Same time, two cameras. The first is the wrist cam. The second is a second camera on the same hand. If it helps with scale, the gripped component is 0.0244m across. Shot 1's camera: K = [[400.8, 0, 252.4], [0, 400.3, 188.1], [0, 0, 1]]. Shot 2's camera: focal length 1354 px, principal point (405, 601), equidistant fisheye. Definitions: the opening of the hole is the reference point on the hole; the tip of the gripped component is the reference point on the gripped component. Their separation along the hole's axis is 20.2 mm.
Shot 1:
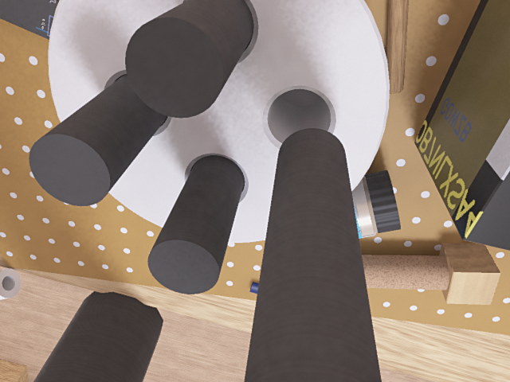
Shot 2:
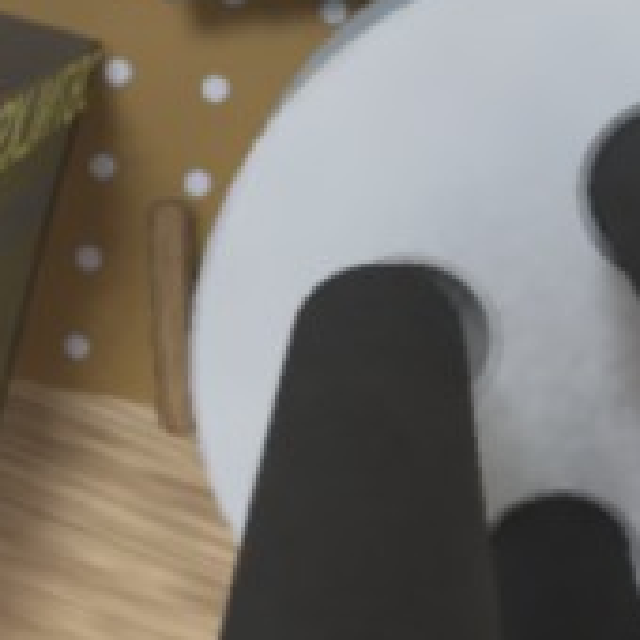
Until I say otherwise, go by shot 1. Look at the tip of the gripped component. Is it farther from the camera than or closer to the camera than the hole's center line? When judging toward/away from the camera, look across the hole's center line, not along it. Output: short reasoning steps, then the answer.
Shot 1: leading end at (311, 159), hole at (298, 121)
Shot 2: leading end at (377, 347), hole at (409, 344)
Let g be the gap along the axis, d the offset away from shot 1's camera, and s the offset to the right in shot 1
s ≈ 5.2 mm
In shot 1 it looks 13.2 mm out along the axis: 0.39 g + 0.92 d - 0.04 s = 13.2
In shot 2 it looks 0.3 mm out along the axis: 0.33 g - 0.94 d - 0.12 s = 0.3
Solving: g = 20.1 mm, d = 6.1 mm
=> Farther

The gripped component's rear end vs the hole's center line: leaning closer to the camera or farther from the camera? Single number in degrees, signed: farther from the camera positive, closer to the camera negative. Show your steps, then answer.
Leading end at (311, 159)
50 mm back along its center line: (311, 250)
If it were straight, that would be at (311, 250)
The difference has a component of 0.0 px farther from the camera
At about 2.96 px/mm, that's 0.0 / 2.96 = 0.0 mm
Its rear end leans asin(0.0 / 50) = 0° that way
=> 0

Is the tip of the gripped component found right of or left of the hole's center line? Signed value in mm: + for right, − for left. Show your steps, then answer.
Leading end at (311, 159), hole at (298, 121)
Gap along the axis ≈ 20.2 mm
Pushed straight in, it lands at (311, 135)
Its miss has a component of 13.1 px right
Scale that way ≈ 2.52 px/mm
Offset = 13.1 / 2.52 = 5.2 mm
=> 5.2

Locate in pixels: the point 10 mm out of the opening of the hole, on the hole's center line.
(298, 132)

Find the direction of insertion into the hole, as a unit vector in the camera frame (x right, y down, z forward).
[0.12, -0.53, 0.84]

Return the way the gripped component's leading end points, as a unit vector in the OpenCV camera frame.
[0.12, -0.53, 0.84]

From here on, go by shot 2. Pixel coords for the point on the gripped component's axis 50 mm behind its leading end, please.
(368, 504)

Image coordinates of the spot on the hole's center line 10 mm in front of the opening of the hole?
(409, 366)

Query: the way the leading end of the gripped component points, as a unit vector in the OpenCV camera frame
[0.00, -0.50, 0.87]

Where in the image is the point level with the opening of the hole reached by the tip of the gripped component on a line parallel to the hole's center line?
(380, 303)
